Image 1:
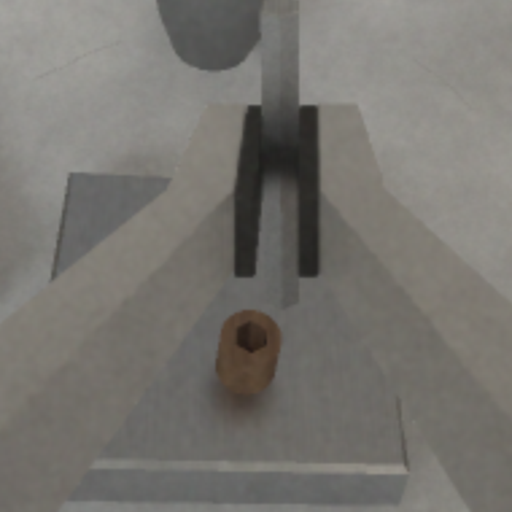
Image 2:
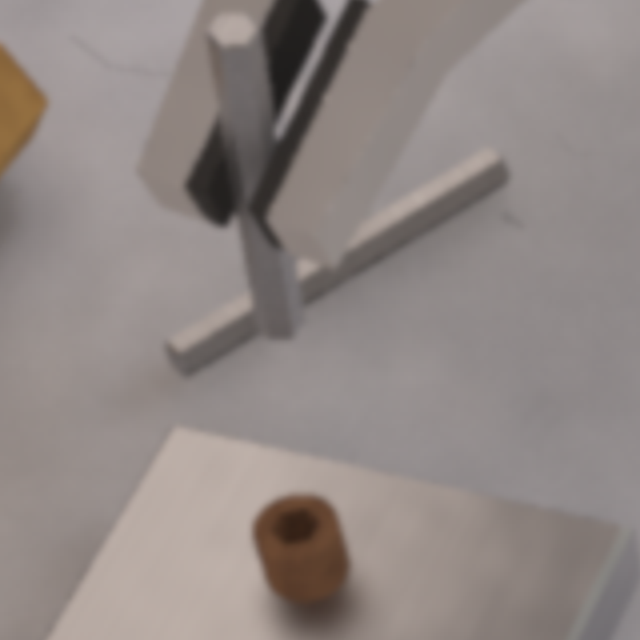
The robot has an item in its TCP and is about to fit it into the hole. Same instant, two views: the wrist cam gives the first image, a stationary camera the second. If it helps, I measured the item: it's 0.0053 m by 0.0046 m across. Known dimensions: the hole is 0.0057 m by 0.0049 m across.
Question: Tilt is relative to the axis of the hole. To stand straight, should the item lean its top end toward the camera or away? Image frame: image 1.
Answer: toward
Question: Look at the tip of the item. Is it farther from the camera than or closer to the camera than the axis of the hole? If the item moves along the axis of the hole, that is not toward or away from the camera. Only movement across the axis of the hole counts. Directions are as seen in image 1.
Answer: closer
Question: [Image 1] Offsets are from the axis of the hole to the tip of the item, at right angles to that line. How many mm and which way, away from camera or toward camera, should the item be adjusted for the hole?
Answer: 9 mm away from the camera.
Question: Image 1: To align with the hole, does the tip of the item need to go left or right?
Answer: left
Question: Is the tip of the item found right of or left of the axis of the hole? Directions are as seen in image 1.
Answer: right
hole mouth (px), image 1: (251, 336)
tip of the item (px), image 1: (282, 296)
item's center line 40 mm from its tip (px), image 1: (280, 61)
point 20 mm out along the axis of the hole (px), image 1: (267, 250)
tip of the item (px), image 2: (280, 324)
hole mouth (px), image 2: (295, 526)
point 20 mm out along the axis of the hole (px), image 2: (259, 405)
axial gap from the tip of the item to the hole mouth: 22 mm
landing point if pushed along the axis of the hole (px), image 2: (319, 460)
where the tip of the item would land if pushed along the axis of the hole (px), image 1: (261, 394)
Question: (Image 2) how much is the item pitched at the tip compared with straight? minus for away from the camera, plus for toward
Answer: -8°
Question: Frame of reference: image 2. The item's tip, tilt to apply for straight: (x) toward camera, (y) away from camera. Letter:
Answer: x
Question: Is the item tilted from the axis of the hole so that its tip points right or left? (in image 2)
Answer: left
